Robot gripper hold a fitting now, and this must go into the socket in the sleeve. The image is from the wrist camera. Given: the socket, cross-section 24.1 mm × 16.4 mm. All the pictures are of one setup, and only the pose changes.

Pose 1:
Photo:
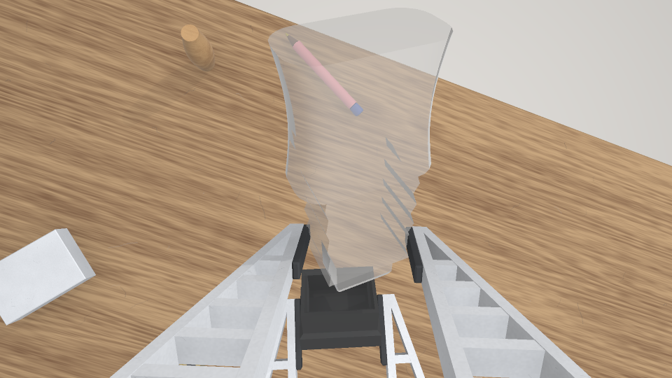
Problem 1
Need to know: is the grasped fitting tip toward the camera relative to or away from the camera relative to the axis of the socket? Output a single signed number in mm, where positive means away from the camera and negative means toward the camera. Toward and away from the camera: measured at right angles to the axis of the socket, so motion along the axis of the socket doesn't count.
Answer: +0.3

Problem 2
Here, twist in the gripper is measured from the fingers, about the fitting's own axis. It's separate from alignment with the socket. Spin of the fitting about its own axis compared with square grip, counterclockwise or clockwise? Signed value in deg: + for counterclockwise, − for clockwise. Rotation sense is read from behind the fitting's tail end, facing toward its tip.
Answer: +26

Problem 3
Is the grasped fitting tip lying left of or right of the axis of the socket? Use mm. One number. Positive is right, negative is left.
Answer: +6.9

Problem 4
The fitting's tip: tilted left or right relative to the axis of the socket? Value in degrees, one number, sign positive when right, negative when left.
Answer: 0

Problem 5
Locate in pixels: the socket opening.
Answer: (338, 289)

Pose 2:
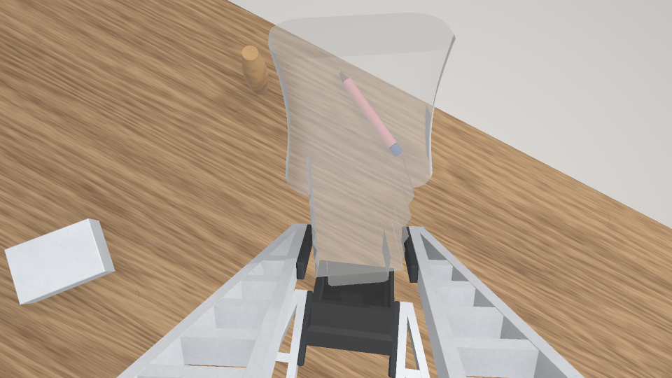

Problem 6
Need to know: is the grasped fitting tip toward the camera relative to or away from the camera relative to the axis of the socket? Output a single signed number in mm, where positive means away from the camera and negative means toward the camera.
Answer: +3.0

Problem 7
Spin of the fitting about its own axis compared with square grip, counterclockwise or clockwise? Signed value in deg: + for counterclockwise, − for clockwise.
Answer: +8

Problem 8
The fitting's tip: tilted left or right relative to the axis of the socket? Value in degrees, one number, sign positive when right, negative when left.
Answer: +3

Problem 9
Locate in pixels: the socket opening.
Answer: (354, 284)

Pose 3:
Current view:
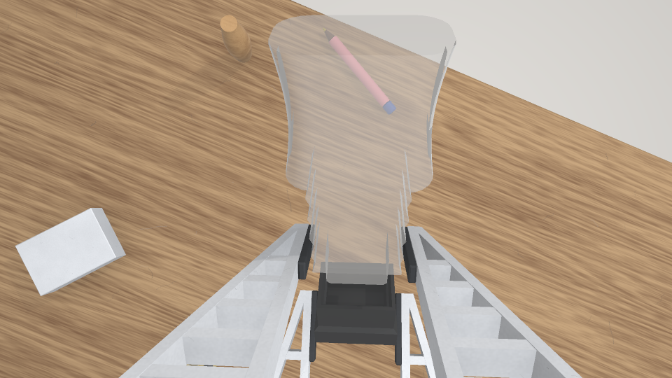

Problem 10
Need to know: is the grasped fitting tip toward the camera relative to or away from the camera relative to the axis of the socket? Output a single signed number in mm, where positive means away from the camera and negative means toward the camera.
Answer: 0.0

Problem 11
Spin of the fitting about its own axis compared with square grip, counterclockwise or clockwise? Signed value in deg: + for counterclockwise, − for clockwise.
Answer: 0

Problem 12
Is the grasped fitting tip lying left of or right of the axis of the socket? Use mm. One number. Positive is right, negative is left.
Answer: 0.0

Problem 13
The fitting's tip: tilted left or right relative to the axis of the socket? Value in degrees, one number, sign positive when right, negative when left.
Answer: 0

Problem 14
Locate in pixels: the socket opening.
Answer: (356, 284)

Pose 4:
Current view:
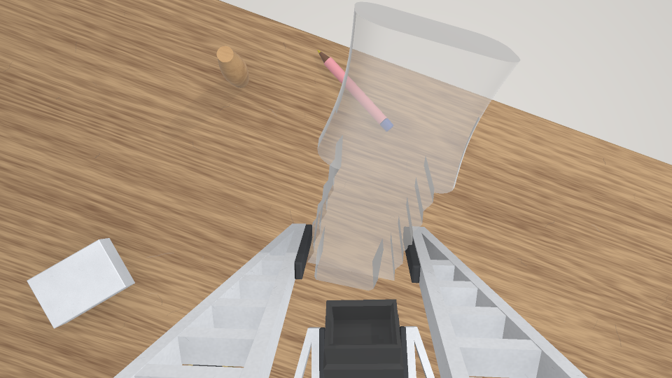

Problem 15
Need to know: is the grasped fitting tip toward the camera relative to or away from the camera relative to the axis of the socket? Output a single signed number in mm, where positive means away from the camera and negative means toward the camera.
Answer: +5.1

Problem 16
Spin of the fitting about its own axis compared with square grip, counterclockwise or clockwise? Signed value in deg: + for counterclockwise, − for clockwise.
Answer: +1

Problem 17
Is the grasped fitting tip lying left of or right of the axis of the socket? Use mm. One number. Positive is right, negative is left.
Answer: -5.8

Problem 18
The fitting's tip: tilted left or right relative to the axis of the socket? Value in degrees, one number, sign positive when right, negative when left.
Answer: -18

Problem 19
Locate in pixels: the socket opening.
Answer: (361, 322)

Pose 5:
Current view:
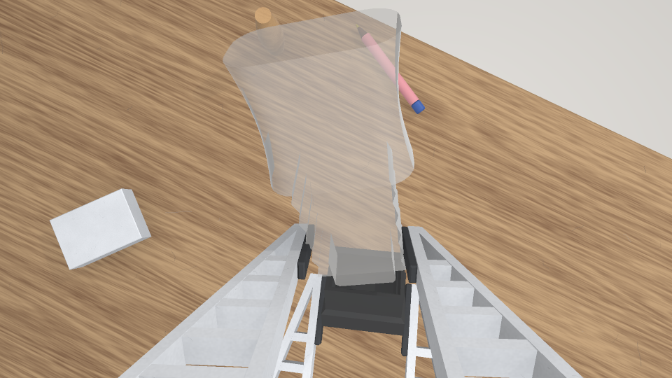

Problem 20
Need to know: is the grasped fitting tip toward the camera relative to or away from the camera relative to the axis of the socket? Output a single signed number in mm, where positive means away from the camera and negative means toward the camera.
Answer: -3.4

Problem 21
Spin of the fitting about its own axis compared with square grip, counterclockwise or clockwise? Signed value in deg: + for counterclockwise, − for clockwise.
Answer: 0

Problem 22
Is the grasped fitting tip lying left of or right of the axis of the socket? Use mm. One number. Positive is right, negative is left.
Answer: -0.1

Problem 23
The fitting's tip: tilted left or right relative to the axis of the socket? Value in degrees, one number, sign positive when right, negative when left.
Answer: +10

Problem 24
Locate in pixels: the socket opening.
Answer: (366, 270)

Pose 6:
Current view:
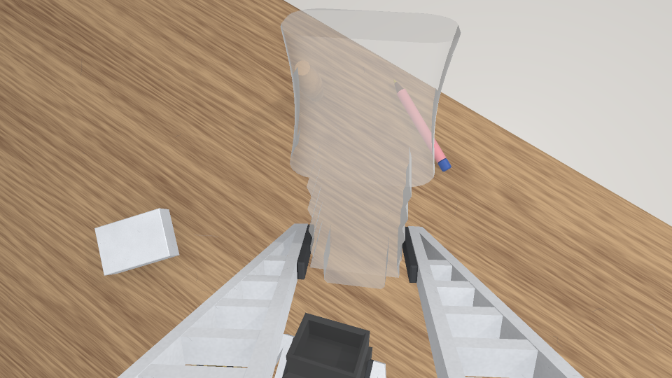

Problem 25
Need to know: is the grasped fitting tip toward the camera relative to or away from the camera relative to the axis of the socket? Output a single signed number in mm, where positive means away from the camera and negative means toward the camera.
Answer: +6.2

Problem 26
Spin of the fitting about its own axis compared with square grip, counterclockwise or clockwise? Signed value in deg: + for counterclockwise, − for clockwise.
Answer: -5

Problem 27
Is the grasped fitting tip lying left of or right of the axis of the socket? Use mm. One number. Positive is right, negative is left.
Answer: +9.9

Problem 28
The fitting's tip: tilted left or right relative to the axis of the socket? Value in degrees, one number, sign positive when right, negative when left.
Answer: -1

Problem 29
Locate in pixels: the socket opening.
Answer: (329, 343)

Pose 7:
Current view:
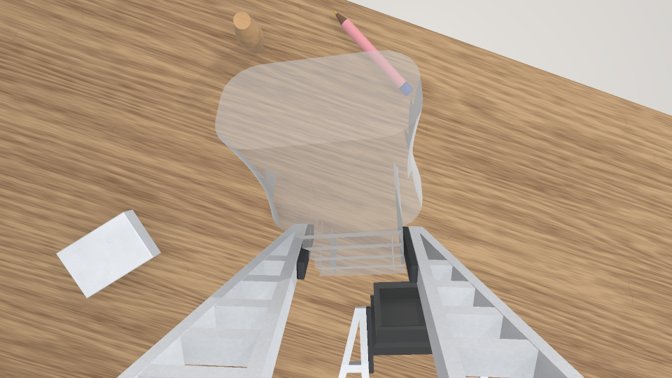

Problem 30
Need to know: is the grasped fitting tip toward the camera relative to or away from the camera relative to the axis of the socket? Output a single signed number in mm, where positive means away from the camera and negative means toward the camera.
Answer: +4.5

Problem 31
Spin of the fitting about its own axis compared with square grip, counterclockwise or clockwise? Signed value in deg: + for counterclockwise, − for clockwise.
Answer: +1

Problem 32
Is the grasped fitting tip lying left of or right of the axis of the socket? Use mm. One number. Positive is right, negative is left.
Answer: -17.8

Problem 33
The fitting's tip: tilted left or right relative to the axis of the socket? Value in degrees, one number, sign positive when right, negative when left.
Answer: +4

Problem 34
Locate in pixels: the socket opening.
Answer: (410, 304)
